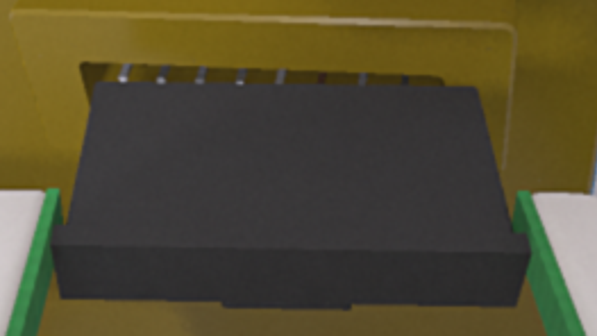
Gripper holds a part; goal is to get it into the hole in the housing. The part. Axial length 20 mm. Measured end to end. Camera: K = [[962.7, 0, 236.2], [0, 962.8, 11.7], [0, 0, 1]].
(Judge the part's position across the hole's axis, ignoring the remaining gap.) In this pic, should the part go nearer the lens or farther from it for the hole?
Farther
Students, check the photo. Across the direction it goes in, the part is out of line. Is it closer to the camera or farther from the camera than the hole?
Closer
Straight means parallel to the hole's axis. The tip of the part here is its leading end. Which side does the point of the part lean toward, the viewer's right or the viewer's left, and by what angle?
The viewer's left, 9°
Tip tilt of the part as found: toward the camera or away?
As found, the tip is tilted 2° away from the camera.
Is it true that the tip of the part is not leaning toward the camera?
Yes
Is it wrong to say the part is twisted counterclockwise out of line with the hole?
Yes
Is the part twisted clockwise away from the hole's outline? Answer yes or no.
Yes
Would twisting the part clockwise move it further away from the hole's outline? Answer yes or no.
Yes
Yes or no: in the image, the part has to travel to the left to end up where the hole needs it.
Yes
